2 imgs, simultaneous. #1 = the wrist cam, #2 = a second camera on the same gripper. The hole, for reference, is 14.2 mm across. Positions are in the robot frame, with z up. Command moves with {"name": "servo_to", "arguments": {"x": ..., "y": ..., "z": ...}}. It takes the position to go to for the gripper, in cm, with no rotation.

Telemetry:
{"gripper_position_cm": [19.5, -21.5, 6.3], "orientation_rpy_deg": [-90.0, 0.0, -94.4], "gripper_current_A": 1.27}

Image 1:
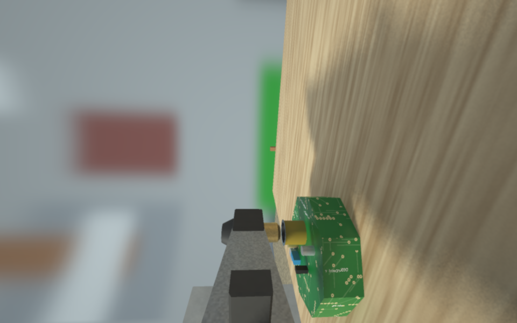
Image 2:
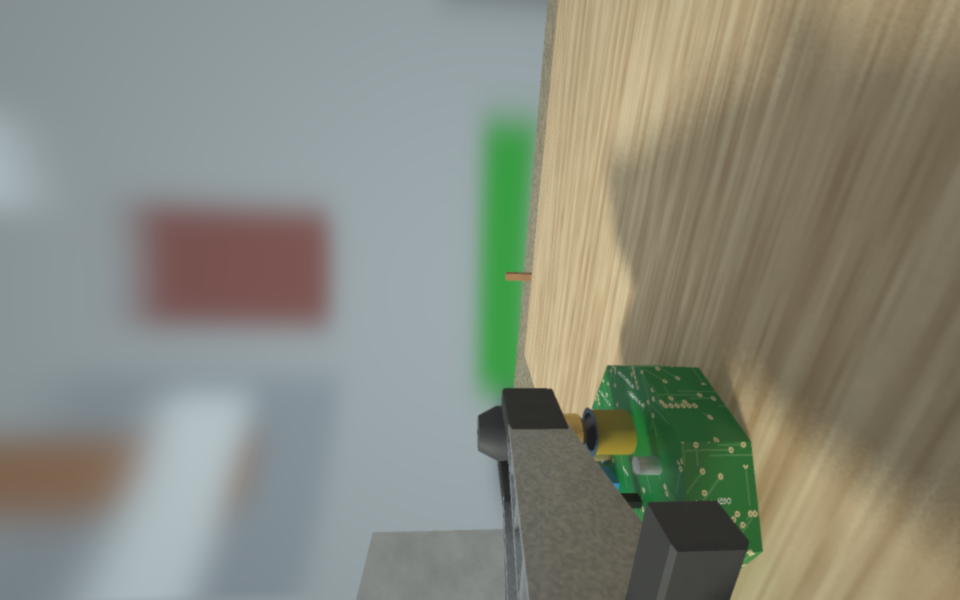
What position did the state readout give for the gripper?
[19.5, -21.5, 6.3]

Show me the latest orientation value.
[-90.0, 0.0, -94.4]

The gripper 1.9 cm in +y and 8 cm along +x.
{"name": "servo_to", "arguments": {"x": 27.5, "y": -19.6, "z": 6.3}}
